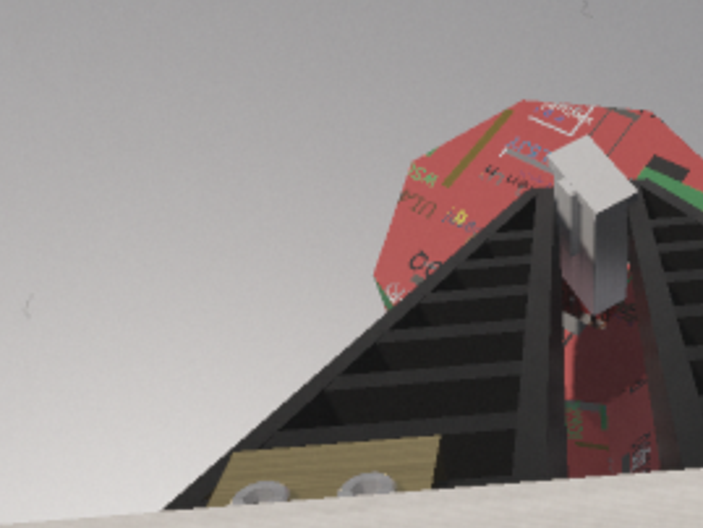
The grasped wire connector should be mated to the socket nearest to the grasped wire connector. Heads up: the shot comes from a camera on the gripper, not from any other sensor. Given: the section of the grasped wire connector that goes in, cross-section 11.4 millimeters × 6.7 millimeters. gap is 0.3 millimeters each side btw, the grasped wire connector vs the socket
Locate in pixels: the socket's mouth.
(582, 299)
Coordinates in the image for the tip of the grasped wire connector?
(591, 282)
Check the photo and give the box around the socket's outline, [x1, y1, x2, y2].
[541, 269, 623, 331]
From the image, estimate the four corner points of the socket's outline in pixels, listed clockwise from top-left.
(564, 269), (623, 299), (601, 331), (541, 300)
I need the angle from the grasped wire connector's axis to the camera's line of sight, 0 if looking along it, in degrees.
33°
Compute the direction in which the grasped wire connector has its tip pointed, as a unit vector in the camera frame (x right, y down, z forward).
[0.03, 0.69, 0.73]
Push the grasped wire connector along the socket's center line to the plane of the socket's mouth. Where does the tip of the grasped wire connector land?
(592, 304)
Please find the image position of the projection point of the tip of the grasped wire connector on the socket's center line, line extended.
(580, 277)
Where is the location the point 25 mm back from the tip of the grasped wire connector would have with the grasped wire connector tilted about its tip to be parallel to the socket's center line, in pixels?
(583, 190)
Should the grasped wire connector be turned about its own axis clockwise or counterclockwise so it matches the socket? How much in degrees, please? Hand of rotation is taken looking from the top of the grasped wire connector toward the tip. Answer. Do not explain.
Counterclockwise, 25°
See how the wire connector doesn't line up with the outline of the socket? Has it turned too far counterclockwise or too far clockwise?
clockwise
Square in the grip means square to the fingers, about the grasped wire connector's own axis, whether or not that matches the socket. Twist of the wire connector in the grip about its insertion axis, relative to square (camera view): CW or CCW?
CCW
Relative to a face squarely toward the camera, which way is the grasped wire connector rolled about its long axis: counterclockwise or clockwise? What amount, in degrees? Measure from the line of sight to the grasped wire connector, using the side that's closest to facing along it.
Counterclockwise, 34°
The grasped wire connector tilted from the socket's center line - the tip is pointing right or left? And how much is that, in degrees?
Left, 3°
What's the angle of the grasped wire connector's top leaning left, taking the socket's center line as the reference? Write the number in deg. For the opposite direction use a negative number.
-3
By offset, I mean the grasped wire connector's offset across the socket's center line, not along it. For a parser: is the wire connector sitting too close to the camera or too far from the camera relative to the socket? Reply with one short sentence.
It is too close to the camera.
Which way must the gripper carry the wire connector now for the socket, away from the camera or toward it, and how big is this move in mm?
Away from the camera, 1 mm.
